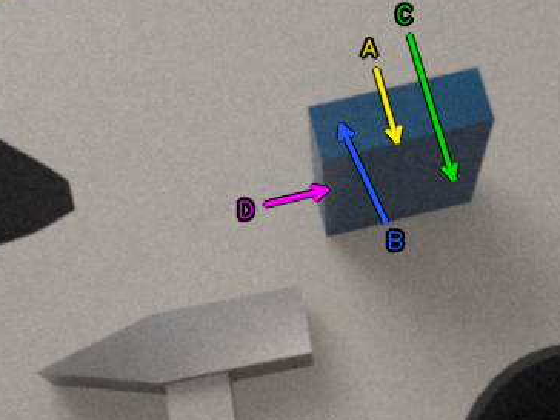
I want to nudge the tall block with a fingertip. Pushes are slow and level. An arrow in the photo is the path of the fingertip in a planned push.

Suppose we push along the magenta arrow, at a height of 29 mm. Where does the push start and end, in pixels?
From [265, 204] to [326, 189]

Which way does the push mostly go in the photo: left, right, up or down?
right

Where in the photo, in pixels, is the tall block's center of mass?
[396, 158]

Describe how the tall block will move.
It slides along with almost no turn.
